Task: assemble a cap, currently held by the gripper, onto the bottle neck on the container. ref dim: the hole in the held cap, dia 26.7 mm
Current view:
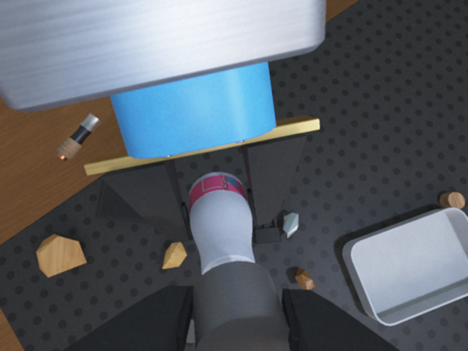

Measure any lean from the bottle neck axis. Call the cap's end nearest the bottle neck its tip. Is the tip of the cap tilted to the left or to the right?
The tip is tilted to the left.
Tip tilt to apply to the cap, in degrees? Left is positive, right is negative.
-2°
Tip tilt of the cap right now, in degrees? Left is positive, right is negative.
+2°
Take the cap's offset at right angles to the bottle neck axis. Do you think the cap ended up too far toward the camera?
Yes
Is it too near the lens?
Yes
